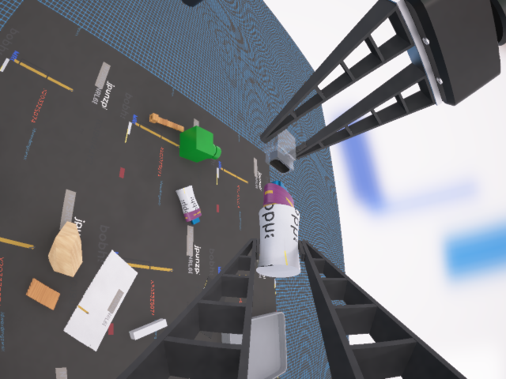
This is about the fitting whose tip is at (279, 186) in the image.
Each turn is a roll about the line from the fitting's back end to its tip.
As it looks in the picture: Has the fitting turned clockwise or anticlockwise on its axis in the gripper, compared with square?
anticlockwise

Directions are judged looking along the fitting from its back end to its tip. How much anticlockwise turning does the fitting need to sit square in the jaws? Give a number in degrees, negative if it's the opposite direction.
-28

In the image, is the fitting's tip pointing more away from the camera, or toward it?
away
